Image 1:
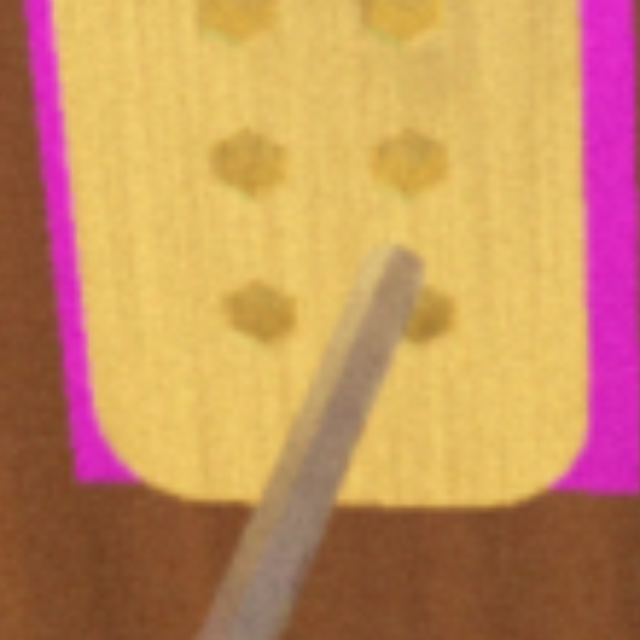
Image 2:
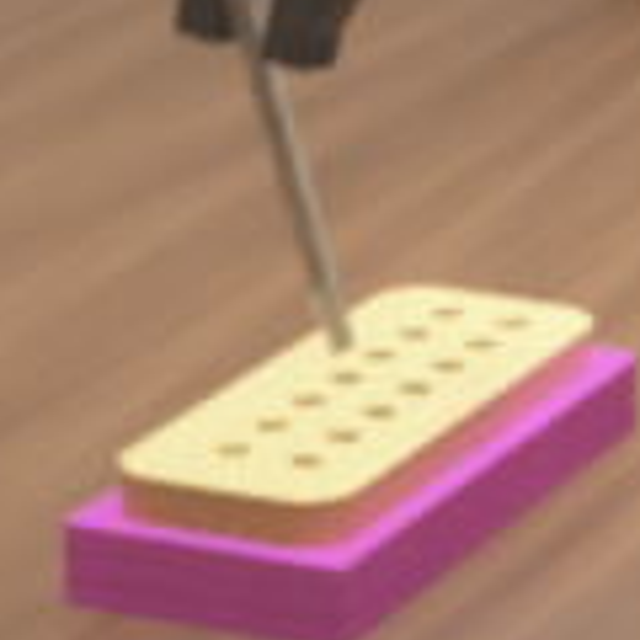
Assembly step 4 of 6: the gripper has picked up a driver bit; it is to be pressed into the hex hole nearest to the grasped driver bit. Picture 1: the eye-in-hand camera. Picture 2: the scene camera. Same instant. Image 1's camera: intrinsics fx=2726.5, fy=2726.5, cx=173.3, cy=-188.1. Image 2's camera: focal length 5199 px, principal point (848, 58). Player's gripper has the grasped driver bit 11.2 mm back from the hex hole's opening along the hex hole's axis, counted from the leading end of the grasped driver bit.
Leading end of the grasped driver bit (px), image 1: (397, 263)
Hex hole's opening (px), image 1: (409, 167)
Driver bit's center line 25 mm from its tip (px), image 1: (260, 588)
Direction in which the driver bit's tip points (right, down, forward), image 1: [0.34, -0.52, 0.79]
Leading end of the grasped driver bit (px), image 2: (342, 351)
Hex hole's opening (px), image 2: (341, 435)
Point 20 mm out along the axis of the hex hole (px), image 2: (343, 284)
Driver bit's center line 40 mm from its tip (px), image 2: (258, 59)
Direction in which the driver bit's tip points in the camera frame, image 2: [0.23, 0.92, 0.33]
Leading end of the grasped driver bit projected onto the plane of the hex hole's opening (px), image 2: (341, 435)
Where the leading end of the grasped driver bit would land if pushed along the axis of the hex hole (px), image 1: (409, 167)

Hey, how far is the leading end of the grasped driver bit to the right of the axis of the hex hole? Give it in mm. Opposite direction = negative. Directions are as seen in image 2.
0.0

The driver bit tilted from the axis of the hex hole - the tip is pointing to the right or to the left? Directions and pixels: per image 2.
Right

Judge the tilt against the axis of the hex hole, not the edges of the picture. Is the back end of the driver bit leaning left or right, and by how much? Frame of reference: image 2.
Left, 16°

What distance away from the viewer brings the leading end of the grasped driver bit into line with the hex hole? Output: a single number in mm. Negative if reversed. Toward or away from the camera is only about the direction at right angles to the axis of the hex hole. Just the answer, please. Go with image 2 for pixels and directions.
0.0

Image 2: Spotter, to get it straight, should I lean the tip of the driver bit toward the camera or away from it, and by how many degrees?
Toward the camera, 4°

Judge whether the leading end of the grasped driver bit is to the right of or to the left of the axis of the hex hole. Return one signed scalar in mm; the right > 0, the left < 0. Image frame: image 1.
0.0
